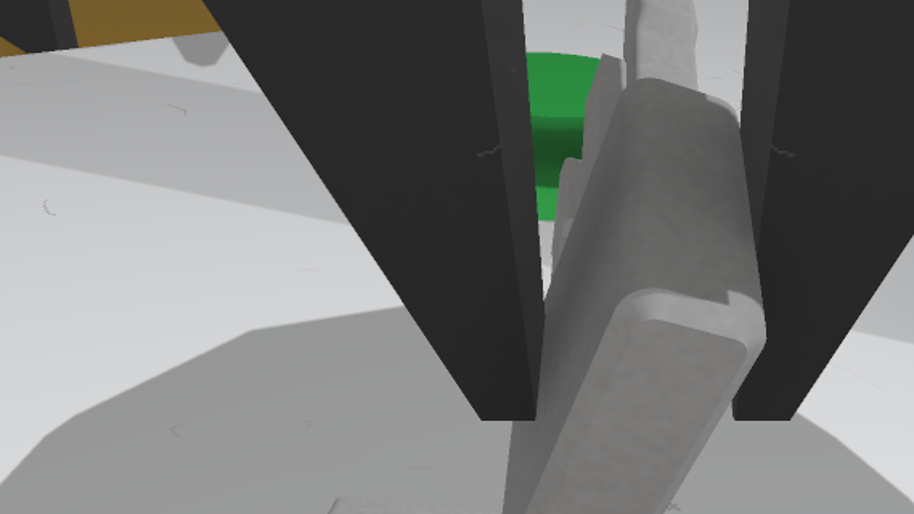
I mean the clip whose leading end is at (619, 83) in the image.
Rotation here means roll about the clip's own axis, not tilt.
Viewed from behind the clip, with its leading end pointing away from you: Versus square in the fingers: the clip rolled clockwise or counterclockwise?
Clockwise
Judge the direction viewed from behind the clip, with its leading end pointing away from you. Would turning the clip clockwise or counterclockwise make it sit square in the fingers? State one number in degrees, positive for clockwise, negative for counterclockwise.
-19.2
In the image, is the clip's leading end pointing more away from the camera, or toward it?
Away
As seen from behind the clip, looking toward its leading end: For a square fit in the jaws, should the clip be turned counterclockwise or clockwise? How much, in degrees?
Counterclockwise, 19.2°
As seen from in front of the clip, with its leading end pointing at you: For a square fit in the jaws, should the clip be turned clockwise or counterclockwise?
Clockwise
